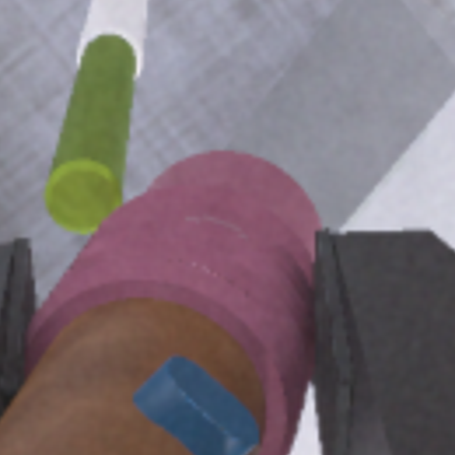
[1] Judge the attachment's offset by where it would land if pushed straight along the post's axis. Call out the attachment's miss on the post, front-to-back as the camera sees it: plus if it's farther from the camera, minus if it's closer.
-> +1.7 mm
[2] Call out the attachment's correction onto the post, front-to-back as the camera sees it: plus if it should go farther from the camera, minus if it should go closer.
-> -1.7 mm
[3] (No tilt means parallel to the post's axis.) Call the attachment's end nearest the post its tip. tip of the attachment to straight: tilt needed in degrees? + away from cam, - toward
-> +2°
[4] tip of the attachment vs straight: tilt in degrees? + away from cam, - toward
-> -2°
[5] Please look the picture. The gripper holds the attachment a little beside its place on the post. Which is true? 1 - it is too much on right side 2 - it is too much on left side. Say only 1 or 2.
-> 1
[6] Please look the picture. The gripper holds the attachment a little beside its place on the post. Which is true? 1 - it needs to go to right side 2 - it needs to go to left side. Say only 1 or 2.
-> 2
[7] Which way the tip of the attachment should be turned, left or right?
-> It should be turned to the left.
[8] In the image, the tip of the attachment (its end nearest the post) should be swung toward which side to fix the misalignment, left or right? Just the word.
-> left
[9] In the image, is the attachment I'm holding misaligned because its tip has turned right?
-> Yes
